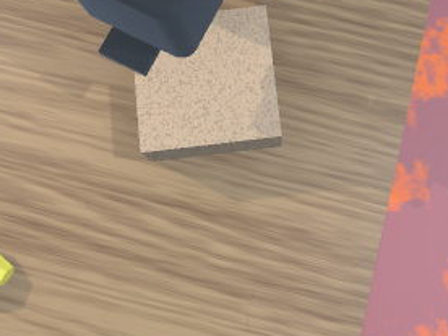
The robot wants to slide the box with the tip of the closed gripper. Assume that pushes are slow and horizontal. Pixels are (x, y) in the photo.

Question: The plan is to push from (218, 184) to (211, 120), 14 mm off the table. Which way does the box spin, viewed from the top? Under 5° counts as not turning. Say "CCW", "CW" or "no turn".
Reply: no turn
